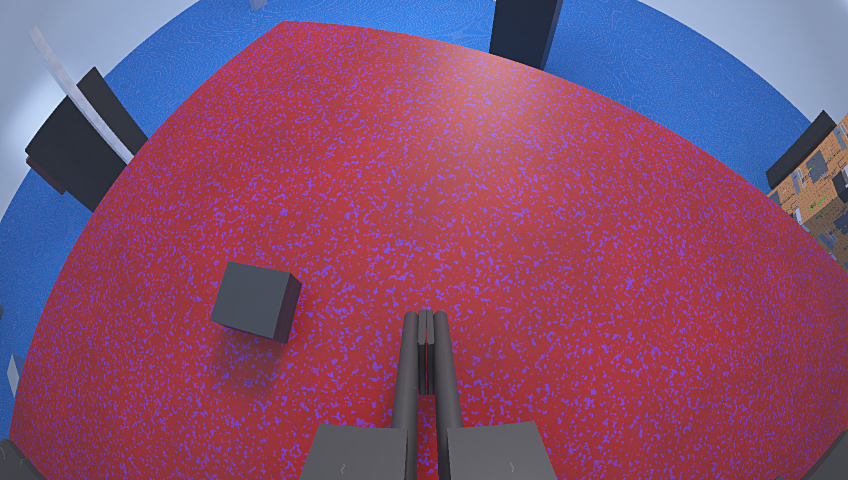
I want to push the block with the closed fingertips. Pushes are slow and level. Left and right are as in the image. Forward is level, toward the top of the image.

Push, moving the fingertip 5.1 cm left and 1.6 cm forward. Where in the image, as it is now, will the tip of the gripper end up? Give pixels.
(284, 284)

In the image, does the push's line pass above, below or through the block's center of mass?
Above it

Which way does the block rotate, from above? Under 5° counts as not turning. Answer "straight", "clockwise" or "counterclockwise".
counterclockwise
